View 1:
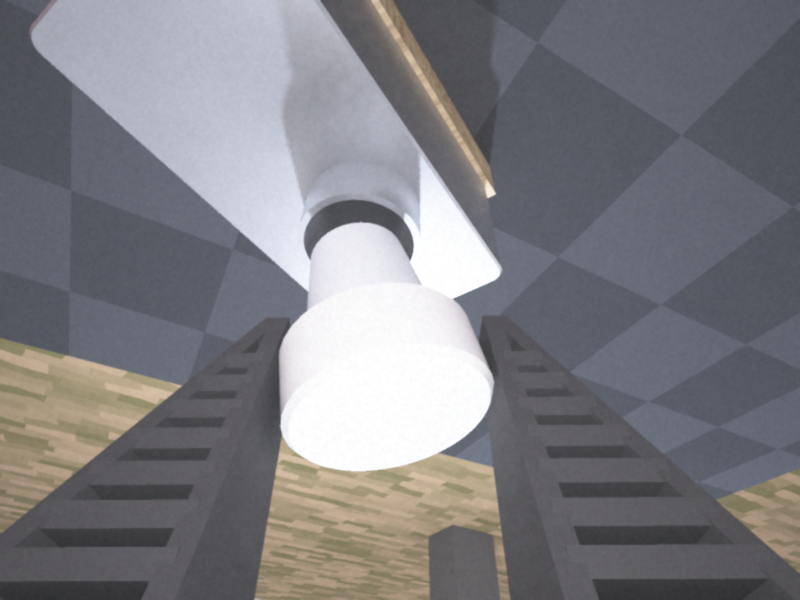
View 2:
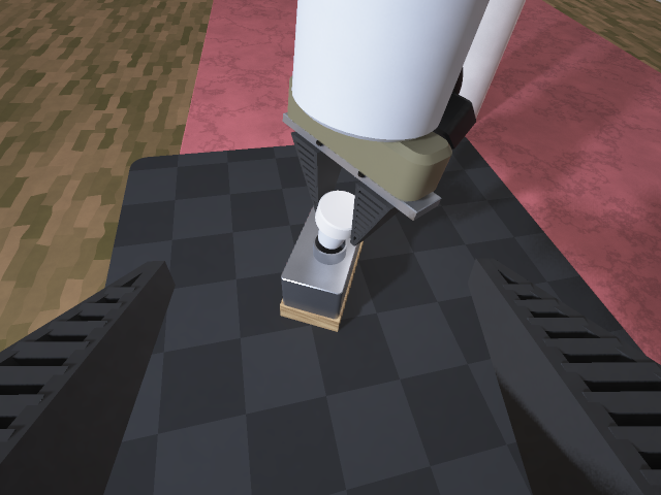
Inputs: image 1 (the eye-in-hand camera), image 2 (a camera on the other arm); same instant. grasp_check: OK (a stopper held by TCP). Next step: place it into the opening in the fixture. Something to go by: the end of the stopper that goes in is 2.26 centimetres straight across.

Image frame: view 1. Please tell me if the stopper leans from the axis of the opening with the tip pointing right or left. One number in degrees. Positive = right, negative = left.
-12.3
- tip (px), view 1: [357, 261]
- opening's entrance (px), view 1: [359, 246]
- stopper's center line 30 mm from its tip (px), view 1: [384, 383]
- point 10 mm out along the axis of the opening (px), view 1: [355, 279]
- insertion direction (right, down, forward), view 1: [0.02, -0.72, 0.70]
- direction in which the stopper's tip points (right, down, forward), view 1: [-0.20, -0.69, 0.69]
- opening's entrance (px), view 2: [330, 241]
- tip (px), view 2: [330, 238]
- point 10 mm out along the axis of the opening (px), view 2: [331, 233]
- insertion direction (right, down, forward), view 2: [-0.06, 0.63, 0.77]
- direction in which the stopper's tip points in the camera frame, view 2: [-0.21, 0.49, 0.84]
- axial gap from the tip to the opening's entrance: 4.5 mm
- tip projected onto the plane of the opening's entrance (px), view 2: [330, 242]
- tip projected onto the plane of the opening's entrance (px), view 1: [359, 247]
